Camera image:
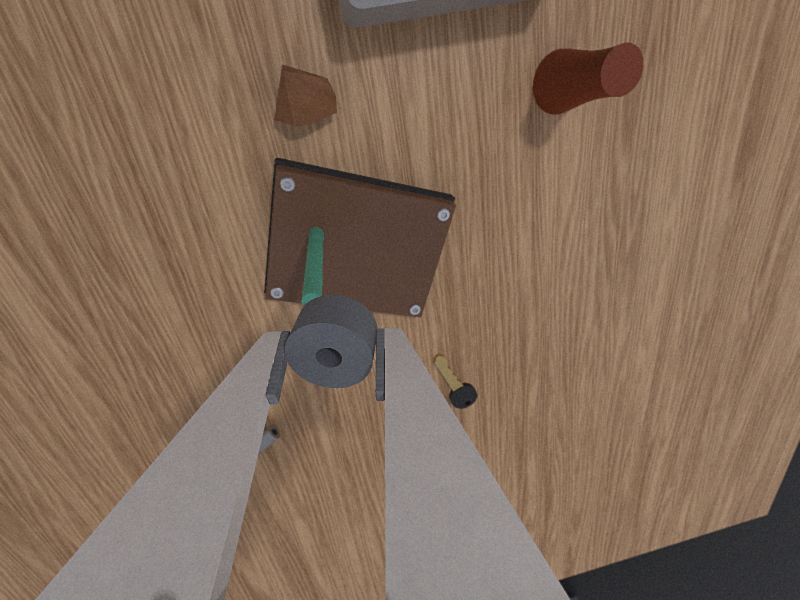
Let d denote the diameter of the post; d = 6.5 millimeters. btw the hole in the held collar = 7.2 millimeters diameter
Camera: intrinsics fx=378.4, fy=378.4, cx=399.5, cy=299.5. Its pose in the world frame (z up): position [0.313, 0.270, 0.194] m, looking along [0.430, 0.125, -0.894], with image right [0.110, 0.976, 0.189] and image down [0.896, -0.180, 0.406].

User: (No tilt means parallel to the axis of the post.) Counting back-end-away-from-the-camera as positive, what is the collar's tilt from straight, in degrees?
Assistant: 6 degrees
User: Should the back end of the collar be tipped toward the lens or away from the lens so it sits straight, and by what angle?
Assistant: Toward the lens, 6°
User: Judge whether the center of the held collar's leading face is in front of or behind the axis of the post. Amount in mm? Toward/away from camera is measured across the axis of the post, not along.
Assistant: 1.0 mm in front
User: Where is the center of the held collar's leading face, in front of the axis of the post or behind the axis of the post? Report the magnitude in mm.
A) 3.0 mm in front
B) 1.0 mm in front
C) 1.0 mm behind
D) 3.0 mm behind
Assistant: B
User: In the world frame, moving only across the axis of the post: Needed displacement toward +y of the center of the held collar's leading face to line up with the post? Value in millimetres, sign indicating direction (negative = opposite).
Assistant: -8.2
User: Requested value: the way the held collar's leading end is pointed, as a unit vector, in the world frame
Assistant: [-0.15, 0.26, -0.95]
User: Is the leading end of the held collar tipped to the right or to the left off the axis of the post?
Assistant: right
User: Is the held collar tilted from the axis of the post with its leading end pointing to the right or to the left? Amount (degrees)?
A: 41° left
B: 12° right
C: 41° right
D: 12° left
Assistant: B
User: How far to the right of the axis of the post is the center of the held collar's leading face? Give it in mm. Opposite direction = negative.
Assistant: 8.1
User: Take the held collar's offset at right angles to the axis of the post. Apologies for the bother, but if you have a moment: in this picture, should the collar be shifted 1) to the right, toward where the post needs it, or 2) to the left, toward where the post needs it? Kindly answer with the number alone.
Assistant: 2
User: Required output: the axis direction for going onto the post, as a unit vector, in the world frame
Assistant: [-0.10, 0.04, -0.99]
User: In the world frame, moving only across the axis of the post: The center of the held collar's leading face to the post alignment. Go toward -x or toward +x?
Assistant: -x
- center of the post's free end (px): x=311, y=301
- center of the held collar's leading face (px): x=338, y=327
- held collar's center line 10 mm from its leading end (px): x=331, y=350
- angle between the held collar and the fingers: 11°
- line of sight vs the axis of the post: 31°
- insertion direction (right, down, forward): [-0.16, -0.50, 0.85]
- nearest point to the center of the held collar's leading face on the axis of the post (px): x=309, y=330
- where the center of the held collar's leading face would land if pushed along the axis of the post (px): x=336, y=299
